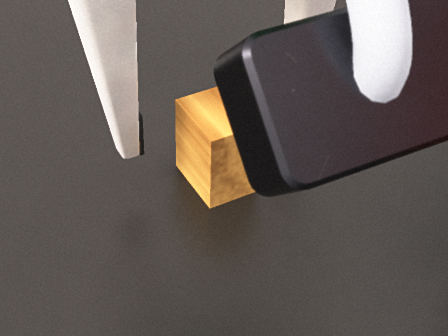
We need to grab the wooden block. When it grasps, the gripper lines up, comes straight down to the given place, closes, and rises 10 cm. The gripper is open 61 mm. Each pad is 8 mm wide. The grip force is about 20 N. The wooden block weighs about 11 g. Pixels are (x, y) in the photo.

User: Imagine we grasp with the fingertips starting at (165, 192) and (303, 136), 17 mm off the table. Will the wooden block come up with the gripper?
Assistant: Yes
